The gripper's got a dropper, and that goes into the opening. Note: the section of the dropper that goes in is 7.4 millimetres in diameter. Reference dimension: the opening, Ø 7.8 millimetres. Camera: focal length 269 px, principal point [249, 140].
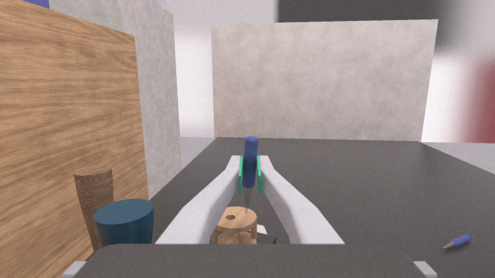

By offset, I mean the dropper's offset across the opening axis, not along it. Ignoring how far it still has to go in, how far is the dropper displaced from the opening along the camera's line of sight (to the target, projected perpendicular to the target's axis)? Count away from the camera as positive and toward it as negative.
-13.8 mm

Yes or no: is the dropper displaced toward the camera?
Yes

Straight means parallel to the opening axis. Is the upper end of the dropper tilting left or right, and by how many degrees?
Right, 4 degrees

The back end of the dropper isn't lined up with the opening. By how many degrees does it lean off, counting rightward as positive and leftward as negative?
+4°

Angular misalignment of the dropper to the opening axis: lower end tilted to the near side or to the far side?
Far side
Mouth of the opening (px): [230, 217]
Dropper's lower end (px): [246, 213]
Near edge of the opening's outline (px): [230, 219]
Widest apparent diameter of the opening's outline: 10 px
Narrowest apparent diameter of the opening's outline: 5 px
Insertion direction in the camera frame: [0.00, 0.98, 0.22]
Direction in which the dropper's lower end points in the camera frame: [-0.07, 0.95, 0.30]

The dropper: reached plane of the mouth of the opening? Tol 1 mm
No
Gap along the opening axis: 10.3 mm
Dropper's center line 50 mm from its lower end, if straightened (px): [245, 146]
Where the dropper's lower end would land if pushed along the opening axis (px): [246, 226]
